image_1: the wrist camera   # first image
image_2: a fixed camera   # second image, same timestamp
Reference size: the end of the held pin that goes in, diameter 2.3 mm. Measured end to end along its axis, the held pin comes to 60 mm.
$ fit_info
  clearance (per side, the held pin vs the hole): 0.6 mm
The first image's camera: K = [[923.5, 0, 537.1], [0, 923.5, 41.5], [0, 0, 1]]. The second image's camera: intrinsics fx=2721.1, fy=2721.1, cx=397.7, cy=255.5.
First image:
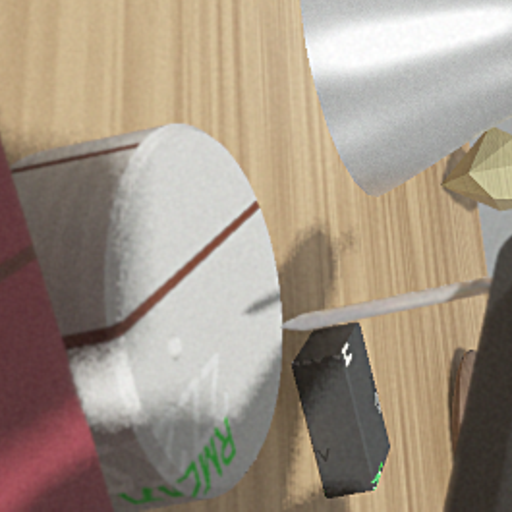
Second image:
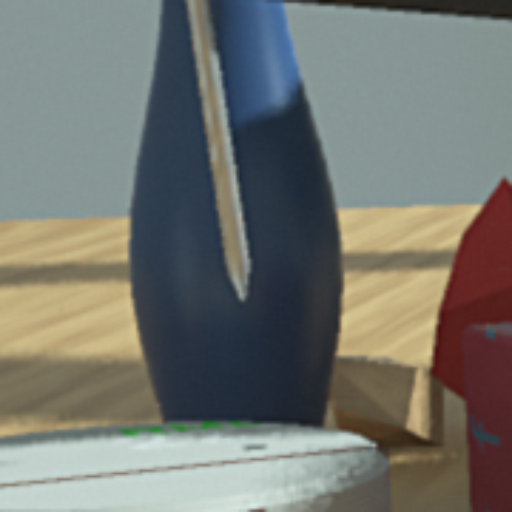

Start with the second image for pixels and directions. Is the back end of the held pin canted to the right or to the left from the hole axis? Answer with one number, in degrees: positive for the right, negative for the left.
-6
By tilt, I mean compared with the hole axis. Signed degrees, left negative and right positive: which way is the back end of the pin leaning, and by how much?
-6°
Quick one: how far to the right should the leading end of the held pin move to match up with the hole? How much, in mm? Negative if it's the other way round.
0
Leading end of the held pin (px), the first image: [280, 327]
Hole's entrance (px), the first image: [175, 347]
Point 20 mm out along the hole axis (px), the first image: [311, 321]
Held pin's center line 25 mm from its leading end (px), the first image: [455, 291]
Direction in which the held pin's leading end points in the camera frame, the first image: [-0.98, 0.19, -0.03]
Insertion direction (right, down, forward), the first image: [-0.98, 0.20, 0.06]
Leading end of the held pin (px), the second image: [243, 299]
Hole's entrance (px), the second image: [251, 447]
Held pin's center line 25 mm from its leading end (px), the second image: [207, 61]
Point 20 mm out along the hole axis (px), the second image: [240, 256]
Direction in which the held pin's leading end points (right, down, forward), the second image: [0.14, 0.99, 0.09]
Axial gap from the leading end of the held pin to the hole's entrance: 16 mm
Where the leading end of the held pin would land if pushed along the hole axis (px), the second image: [251, 447]
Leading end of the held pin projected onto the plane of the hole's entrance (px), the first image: [175, 347]
